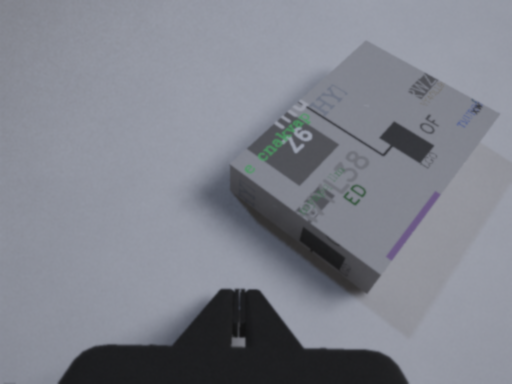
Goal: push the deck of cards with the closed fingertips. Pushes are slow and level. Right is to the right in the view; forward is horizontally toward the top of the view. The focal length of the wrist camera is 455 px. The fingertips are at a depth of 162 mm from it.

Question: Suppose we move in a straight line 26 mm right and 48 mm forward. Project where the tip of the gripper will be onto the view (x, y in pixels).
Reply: (305, 184)

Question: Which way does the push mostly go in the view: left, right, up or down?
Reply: up

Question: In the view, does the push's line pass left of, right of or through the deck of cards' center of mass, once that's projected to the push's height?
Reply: Left of it

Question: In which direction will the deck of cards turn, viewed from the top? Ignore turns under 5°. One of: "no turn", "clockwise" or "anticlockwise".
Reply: clockwise
